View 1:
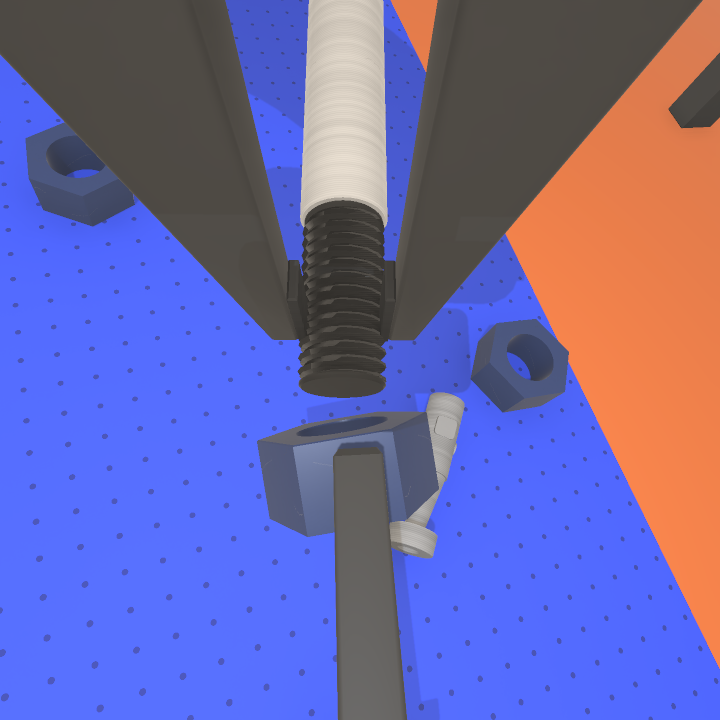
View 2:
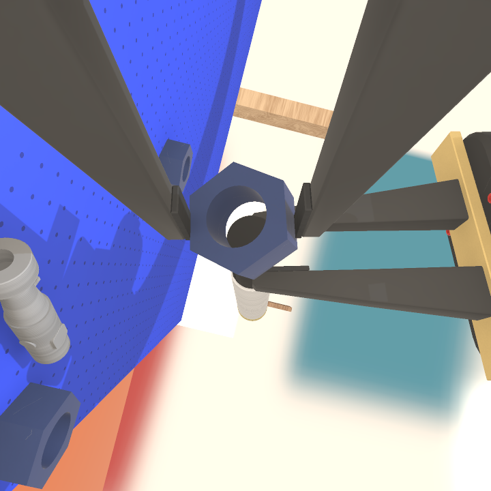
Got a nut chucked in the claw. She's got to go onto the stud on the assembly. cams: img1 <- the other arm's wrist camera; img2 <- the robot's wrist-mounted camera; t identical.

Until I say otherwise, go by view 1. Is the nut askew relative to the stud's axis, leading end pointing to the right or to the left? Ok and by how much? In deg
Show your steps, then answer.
Leading end at (342, 425)
10 mm back along its center line: (348, 464)
If it were straight, that would be at (341, 465)
The difference has a component of 6.7 px to the right
At about 3.92 px/mm, that's 6.7 / 3.92 = 1.7 mm
Its rear end leans asin(1.7 / 10) = 10° that way, so its leading end points to the left
So: Left, 10°

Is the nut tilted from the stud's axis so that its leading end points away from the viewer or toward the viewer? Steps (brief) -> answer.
If it were straight, the nut would be seen about 80° from end-on
It's seen about 97° from end-on
Its rear end leans 97 - 80 = 17° away from the viewer, so its leading end points toward the viewer
So: Toward
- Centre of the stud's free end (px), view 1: (342, 388)
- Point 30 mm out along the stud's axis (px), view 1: (341, 506)
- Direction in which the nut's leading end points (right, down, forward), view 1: [-0.16, -0.99, -0.01]
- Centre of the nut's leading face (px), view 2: (251, 228)
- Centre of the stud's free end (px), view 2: (251, 237)
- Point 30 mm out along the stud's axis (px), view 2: (251, 206)
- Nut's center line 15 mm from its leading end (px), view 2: (240, 219)
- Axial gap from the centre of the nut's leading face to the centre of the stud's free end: 9.9 mm
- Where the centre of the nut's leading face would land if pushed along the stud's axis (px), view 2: (251, 237)
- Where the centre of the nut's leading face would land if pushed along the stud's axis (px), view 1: (342, 388)

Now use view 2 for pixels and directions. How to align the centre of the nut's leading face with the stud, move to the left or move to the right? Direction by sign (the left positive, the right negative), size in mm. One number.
0.0

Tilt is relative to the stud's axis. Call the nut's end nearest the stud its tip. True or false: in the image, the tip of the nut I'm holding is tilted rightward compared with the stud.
True

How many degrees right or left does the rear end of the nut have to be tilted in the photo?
17° right.
